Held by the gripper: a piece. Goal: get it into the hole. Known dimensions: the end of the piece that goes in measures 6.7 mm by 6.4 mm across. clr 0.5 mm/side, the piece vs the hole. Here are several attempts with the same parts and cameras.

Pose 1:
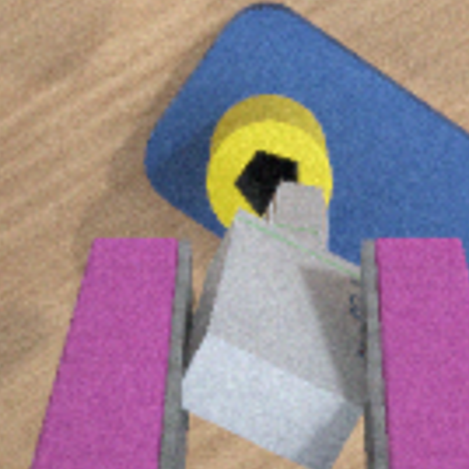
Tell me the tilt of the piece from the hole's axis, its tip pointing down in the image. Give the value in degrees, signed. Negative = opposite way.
-7
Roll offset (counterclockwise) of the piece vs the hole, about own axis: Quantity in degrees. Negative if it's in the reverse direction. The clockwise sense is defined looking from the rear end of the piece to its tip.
9
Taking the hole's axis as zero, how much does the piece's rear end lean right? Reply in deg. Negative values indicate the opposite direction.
-5

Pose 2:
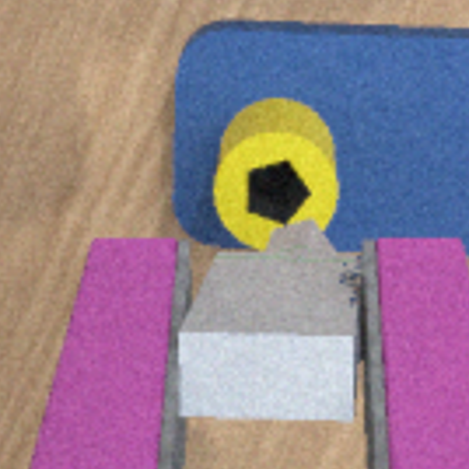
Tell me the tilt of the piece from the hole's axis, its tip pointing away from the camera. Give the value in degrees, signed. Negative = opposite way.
6
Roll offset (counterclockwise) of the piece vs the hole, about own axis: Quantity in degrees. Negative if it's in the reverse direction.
2
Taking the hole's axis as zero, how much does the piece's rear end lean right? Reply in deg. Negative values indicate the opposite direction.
-4

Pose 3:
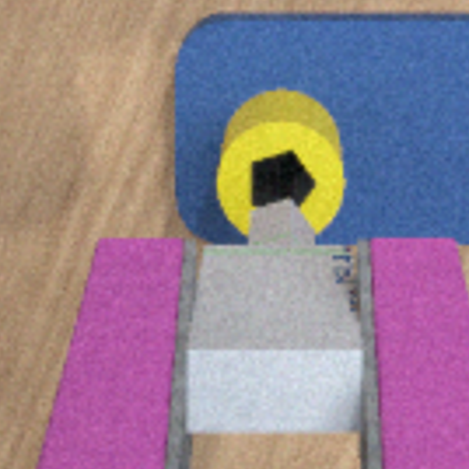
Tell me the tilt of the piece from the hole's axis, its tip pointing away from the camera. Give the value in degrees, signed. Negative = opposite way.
0
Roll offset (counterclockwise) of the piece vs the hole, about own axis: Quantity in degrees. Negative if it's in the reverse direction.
0
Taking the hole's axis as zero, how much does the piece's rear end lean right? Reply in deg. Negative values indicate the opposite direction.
0

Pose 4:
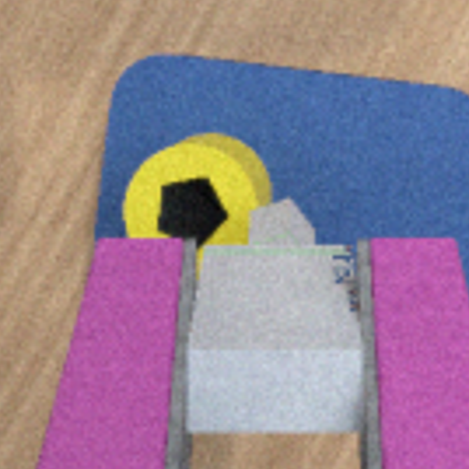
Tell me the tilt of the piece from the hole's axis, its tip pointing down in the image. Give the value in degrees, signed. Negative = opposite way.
-10
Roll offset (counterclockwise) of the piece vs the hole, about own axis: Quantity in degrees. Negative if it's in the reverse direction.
6
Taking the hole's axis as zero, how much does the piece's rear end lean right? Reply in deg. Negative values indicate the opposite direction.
5

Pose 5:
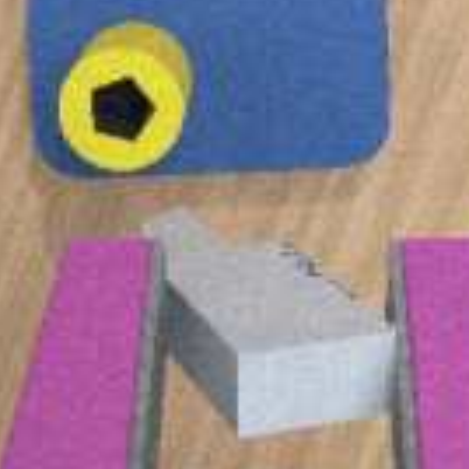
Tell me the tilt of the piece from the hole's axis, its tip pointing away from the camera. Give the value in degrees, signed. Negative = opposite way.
8
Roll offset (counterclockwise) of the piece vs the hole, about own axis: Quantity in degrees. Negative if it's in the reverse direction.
-2
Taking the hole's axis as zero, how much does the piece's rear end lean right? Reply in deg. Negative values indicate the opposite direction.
20

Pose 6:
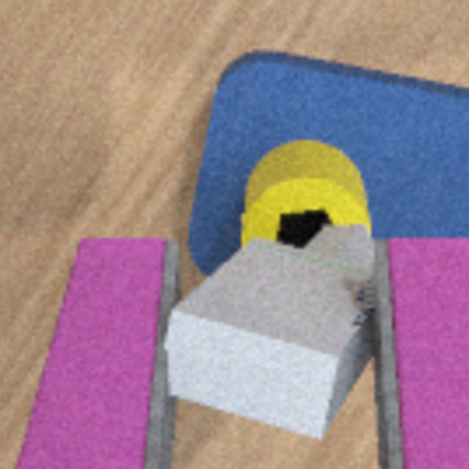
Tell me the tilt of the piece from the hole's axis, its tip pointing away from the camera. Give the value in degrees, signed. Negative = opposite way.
6
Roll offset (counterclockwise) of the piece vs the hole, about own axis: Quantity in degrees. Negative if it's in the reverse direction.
0
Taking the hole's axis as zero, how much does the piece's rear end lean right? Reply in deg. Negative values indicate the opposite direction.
-13

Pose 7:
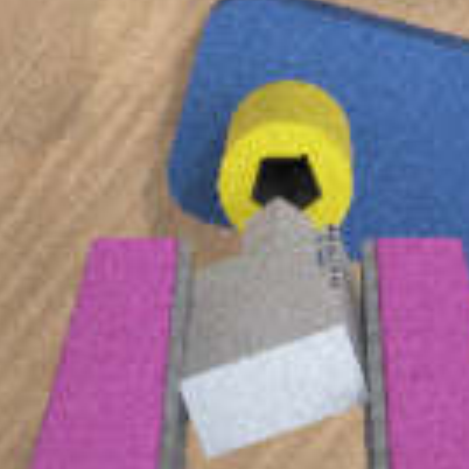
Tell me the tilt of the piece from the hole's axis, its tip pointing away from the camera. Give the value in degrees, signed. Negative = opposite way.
4
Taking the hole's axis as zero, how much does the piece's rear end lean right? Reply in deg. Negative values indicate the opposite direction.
1

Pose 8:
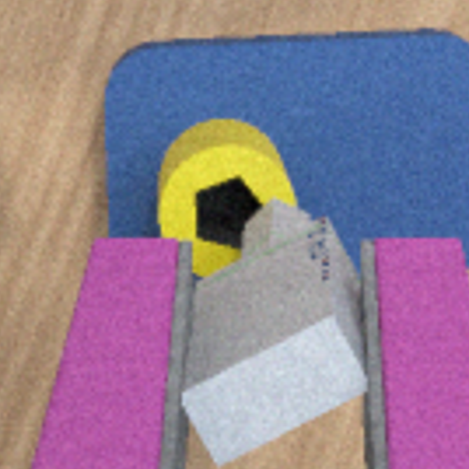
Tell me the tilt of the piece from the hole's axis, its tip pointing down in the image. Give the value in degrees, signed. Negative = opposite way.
-4
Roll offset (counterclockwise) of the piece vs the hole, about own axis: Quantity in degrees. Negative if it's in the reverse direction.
26
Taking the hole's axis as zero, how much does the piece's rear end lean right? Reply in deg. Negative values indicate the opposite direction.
-5
